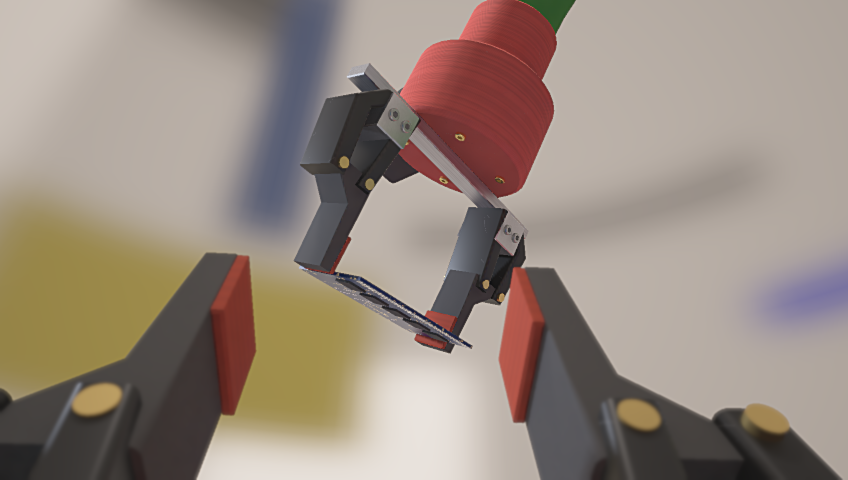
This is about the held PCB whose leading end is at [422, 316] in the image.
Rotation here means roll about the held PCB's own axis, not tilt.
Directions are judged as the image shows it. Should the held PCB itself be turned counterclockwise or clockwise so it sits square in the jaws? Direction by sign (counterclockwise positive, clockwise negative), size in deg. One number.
-3
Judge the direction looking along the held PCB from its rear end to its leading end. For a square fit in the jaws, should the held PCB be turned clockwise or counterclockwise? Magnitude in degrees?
Counterclockwise, 3°
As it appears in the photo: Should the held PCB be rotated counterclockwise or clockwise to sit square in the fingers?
Clockwise
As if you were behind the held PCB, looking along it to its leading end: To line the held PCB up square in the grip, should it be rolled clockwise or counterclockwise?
Counterclockwise
